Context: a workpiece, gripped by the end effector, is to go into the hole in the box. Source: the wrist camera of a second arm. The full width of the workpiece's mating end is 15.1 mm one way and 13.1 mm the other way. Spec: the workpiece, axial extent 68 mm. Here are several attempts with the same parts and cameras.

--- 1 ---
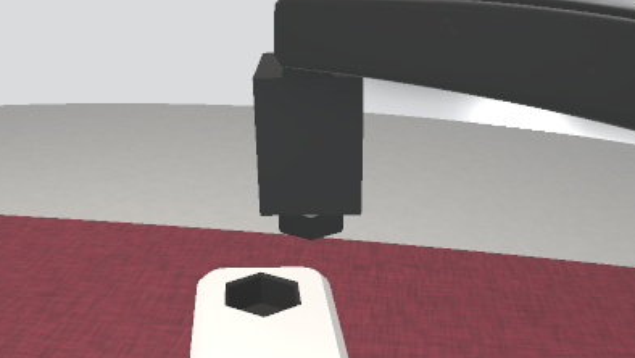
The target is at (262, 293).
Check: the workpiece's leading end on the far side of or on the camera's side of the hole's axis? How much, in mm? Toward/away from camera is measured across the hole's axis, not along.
0.0 mm
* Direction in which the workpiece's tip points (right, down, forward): [0.04, 0.86, 0.51]

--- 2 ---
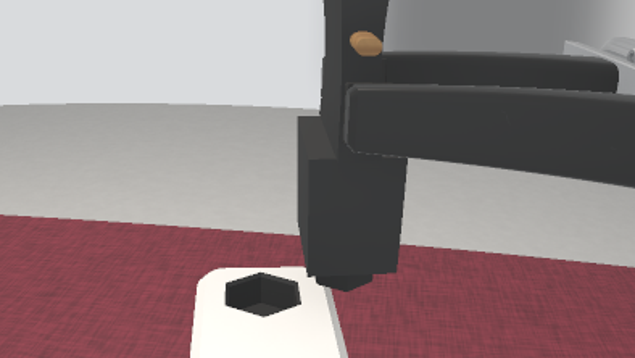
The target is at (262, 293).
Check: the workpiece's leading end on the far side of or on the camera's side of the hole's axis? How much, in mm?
7.0 mm to the far side
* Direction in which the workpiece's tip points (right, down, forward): [0.02, 0.83, 0.55]

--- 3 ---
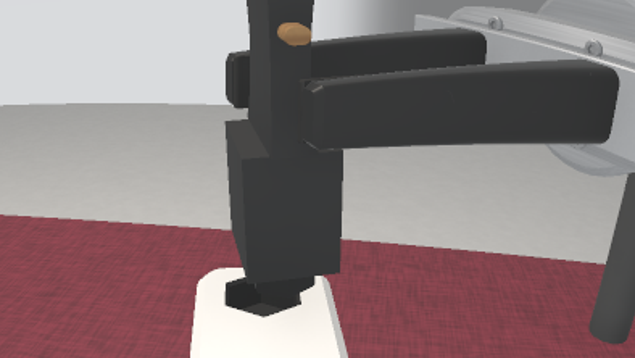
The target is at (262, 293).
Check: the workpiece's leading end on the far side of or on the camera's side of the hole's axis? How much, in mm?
1.4 mm to the far side
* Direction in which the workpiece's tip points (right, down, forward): [0.03, 0.86, 0.52]

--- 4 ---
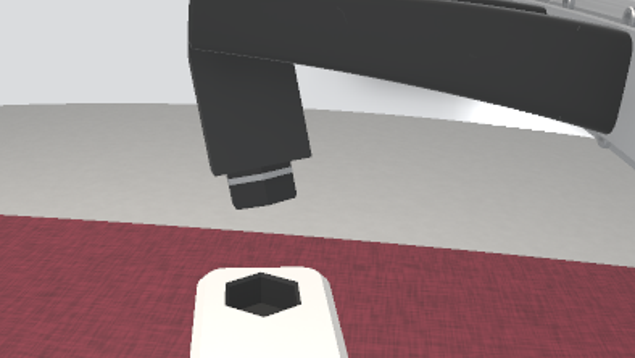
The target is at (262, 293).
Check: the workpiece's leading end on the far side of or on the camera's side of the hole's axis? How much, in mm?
2.2 mm to the far side
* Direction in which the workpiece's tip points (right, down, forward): [0.19, 0.95, 0.24]
